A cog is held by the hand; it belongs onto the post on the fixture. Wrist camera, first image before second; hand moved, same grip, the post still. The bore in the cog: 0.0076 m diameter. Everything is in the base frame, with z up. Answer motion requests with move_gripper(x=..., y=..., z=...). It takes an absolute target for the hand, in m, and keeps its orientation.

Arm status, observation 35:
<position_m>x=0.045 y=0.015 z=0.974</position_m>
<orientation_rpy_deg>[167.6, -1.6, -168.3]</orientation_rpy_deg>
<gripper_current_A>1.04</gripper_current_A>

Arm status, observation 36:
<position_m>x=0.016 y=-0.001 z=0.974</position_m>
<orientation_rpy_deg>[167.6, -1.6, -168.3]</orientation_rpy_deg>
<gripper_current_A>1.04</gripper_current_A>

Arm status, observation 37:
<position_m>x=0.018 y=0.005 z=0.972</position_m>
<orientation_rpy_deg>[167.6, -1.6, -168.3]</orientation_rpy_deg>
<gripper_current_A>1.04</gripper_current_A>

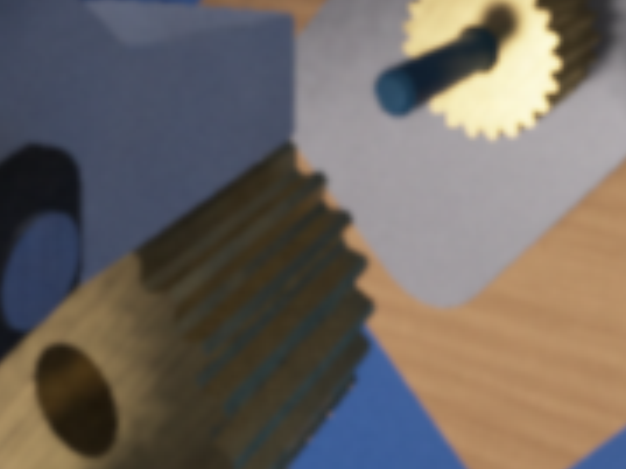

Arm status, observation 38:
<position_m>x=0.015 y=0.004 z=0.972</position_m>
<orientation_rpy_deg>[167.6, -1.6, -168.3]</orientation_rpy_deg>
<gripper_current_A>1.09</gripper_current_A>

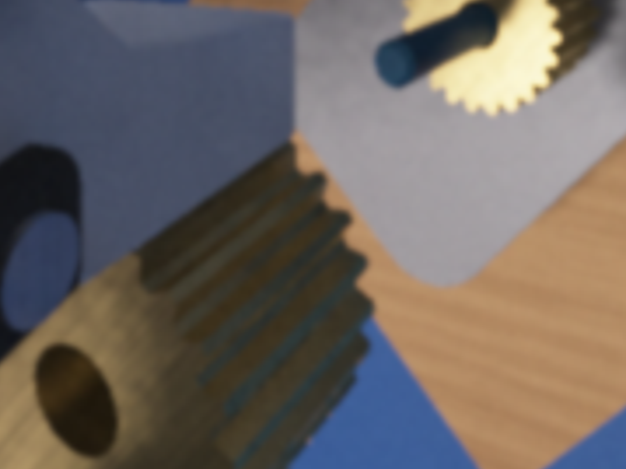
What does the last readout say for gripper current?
1.09 A

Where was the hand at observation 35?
x=0.045 y=0.015 z=0.974
